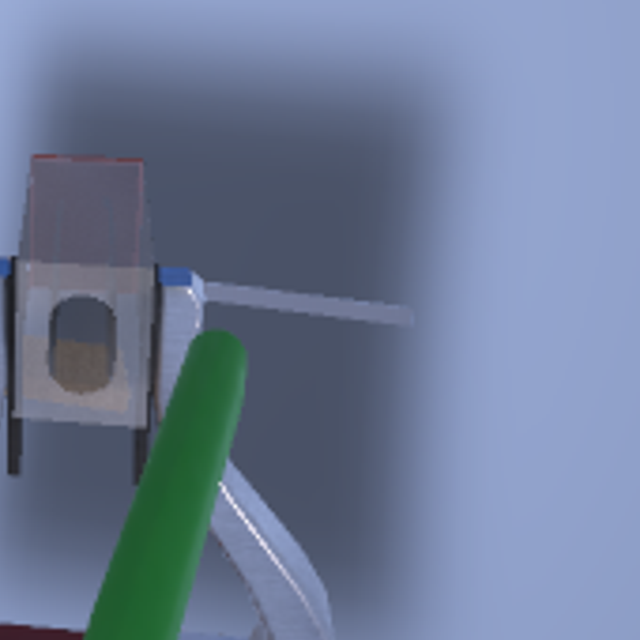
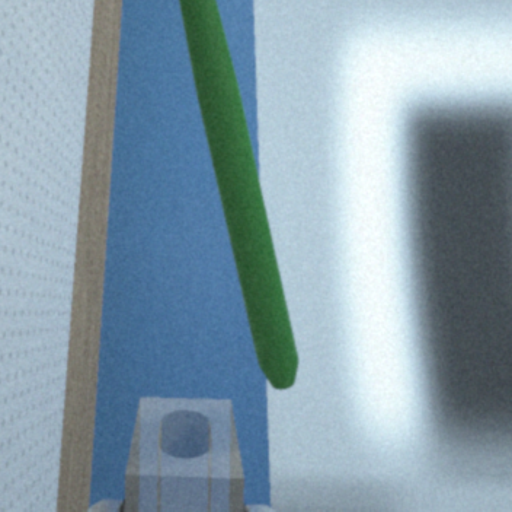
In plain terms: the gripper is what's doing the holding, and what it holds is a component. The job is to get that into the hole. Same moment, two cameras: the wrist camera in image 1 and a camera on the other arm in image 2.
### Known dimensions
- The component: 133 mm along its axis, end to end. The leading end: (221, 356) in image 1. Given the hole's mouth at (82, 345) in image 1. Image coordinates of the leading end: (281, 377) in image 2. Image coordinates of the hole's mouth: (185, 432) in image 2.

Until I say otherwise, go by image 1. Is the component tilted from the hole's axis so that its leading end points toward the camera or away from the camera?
toward

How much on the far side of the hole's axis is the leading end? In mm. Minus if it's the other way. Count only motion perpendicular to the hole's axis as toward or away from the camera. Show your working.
Image 1: leading end at (221, 356), hole at (82, 345)
Image 2: leading end at (281, 377), hole at (185, 432)
Let g be the gap along the axis, d the offset away from image 1's camera, and s the offset to the right in image 1
s ≈ 15.5 mm
In image 1 it looks 0.4 mm out along the axis: 0.47 g + 0.88 d - 0.09 s = 0.4
In image 2 it looks 8.0 mm out along the axis: 0.87 g - 0.49 d + 0.06 s = 8.0
Solving: g = 7.1 mm, d = -1.8 mm
=> -1.8

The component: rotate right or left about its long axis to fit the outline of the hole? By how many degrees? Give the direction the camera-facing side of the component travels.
left, 1 deg
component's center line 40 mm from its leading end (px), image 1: (143, 602)
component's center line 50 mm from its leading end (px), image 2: (211, 67)
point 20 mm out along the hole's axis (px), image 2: (187, 302)
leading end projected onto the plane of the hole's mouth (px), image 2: (280, 422)
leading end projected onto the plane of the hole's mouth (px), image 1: (216, 326)

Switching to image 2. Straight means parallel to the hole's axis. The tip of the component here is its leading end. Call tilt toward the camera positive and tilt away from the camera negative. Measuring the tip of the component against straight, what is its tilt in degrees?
-6°

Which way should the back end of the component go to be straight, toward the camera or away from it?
Away from the camera, by 6°.
